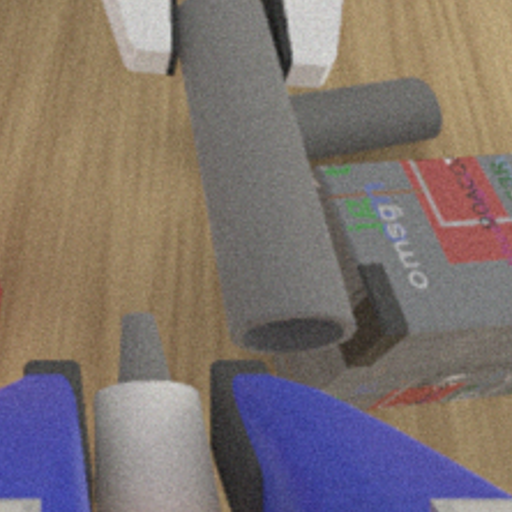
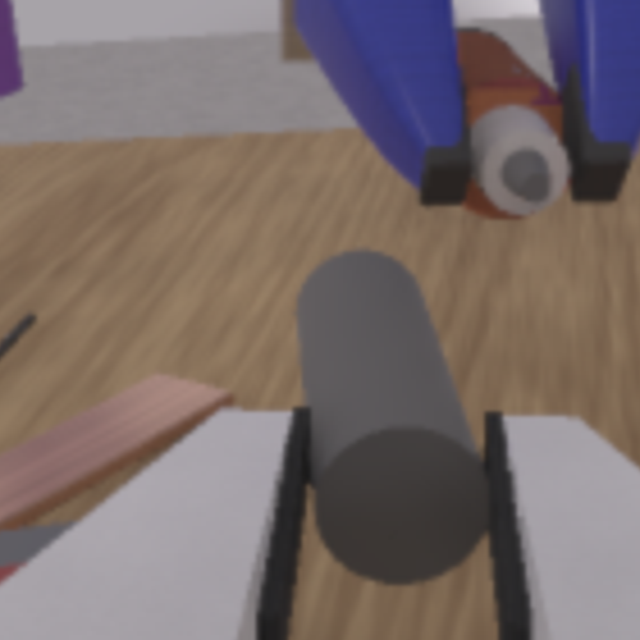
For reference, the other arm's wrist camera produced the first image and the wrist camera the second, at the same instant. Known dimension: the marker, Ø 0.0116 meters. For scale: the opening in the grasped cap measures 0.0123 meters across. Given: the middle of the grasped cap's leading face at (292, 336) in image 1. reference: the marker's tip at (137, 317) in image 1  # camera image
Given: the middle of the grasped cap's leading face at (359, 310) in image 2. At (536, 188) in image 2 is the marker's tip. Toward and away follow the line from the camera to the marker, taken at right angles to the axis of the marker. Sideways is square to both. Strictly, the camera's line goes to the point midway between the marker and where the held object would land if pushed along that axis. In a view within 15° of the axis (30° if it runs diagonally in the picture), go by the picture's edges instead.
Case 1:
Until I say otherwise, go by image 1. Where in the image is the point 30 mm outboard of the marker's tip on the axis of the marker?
(113, 75)

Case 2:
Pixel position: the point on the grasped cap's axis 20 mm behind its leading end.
(255, 177)

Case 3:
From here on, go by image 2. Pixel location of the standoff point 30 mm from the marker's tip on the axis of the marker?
(598, 270)

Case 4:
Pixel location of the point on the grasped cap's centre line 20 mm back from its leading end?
(374, 376)

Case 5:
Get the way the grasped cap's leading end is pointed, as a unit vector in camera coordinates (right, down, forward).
[-0.02, -0.35, 0.94]

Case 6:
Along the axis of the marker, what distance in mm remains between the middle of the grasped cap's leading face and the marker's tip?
2.4 mm

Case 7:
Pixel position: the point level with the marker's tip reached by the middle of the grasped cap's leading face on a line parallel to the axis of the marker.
(358, 303)

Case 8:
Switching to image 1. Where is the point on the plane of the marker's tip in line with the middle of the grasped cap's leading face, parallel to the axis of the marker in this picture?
(298, 358)

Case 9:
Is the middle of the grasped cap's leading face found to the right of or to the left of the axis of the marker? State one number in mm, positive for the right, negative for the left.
16.9

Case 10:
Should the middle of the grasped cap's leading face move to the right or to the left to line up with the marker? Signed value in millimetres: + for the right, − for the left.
-16.9

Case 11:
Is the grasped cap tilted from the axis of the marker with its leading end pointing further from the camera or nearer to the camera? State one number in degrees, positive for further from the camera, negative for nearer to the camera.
0

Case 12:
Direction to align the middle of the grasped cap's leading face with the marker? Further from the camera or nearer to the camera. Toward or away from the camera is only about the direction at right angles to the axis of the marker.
Nearer

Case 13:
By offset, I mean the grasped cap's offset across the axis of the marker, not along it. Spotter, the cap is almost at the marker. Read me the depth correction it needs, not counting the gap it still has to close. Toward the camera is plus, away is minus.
+17.9 mm

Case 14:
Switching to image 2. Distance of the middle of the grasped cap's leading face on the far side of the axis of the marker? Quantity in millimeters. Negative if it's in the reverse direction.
4.1

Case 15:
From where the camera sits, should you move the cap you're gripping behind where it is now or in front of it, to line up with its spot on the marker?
In front
